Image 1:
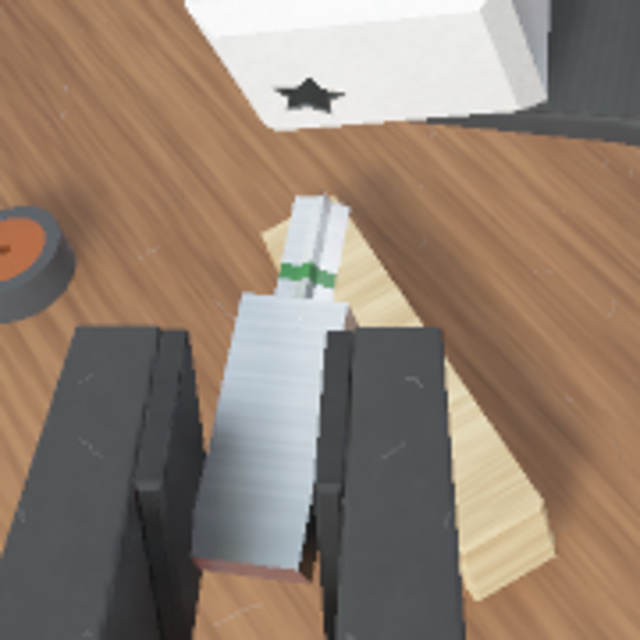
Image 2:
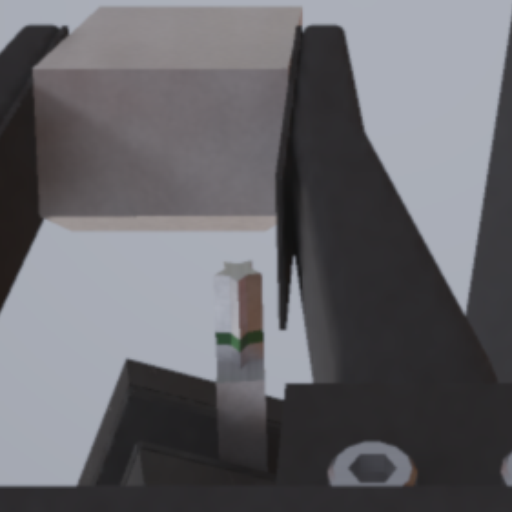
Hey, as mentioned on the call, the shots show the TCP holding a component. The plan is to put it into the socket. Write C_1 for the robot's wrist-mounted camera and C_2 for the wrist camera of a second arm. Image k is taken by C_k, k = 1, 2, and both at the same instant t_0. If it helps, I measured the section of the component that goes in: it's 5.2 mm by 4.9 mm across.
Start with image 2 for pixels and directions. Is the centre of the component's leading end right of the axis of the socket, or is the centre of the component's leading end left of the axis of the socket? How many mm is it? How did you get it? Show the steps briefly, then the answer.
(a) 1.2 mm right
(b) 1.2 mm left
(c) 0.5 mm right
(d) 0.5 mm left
Tip at [237, 270], socket at [224, 166]
Gap along the axis ≈ 11.1 mm
Pushed straight in, it lands at [235, 171]
Its miss has a component of 11.2 px right
Scale that way ≈ 9.47 px/mm
Offset = 11.2 / 9.47 = 1.2 mm
Answer: a
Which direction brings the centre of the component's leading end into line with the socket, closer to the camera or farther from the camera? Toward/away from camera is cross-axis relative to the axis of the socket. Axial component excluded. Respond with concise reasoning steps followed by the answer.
Image 2: tip at [237, 270], socket at [224, 166]
Image 1: tip at [322, 204], socket at [309, 97]
Let g be the gap along the axis, d the offset away from image 2's camera, and s the offset to the right in image 2
s ≈ 1.2 mm
In image 2 it looks 11.1 mm out along the axis: 0.95 g - 0.31 d = 11.1
In image 1 it looks 2.1 mm across the axis (right is positive): -0.97 d + 0.25 s = 2.1
Solving: g = 11.1 mm, d = -1.9 mm
Answer: farther
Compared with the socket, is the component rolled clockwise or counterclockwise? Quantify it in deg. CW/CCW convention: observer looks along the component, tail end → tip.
clockwise, 5°
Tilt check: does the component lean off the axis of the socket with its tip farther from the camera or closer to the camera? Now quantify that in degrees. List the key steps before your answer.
Tip at [237, 270]
20 mm back along its center line: [243, 430]
If it were straight, that would be at [240, 441]
The difference has a component of 10.0 px farther from the camera
At about 4.66 px/mm, that's 10.0 / 4.66 = 2.1 mm
Its tail end leans asin(2.1 / 20) = 6° that way, so its tip points closer to the camera
Answer: closer, 6°
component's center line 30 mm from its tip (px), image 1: [258, 521]
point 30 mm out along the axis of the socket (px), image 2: [229, 424]
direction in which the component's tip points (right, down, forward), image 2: [0.00, -0.96, -0.28]
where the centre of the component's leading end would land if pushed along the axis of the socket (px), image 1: [331, 102]
